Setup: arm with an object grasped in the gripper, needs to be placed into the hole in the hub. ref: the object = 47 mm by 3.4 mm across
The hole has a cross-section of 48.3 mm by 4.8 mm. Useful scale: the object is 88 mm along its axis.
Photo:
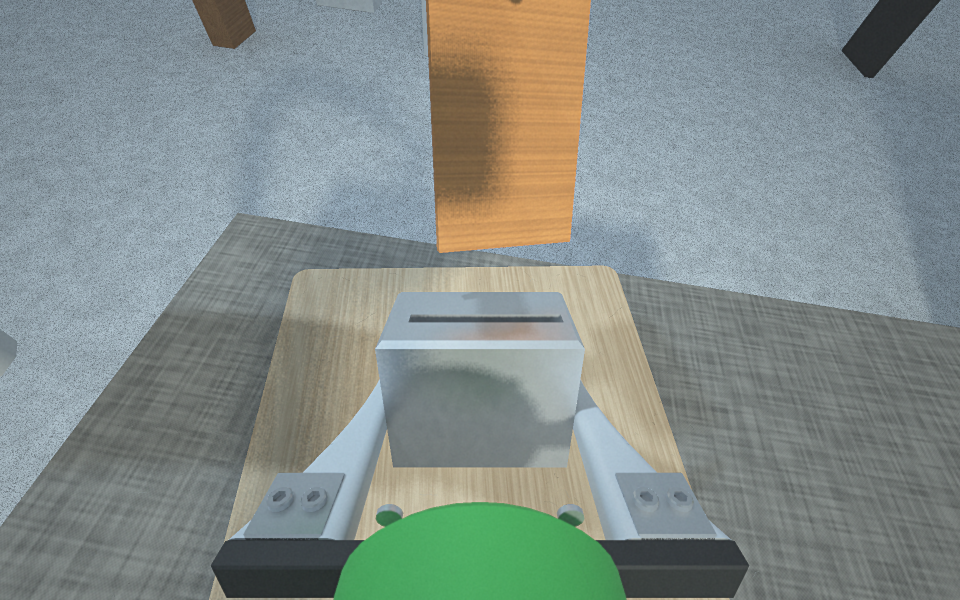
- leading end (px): (506, 246)
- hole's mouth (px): (485, 318)
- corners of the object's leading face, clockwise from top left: (436, 250), (564, 239), (570, 241), (439, 253)
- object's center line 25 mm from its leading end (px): (508, 167)
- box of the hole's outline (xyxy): [408, 314, 563, 322]
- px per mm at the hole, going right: 3.2

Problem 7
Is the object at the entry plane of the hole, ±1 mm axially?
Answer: no
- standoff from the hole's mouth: 17.6 mm
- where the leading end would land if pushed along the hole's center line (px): (504, 292)

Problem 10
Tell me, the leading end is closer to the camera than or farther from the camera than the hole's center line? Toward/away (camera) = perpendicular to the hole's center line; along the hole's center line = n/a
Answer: farther

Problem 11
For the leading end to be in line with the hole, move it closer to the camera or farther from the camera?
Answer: closer

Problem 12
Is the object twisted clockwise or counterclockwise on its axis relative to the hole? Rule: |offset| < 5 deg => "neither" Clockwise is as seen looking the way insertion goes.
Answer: counterclockwise

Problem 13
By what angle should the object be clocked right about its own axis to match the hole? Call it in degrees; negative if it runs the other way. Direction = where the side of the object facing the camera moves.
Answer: -19

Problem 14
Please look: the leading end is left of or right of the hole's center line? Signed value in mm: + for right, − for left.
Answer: +6.1

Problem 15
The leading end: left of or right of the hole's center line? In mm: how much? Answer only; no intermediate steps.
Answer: 6.1 mm right

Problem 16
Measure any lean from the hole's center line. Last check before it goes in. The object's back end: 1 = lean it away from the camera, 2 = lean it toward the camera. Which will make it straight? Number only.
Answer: 2

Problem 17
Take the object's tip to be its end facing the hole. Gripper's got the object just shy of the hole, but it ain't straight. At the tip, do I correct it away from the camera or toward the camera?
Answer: Away
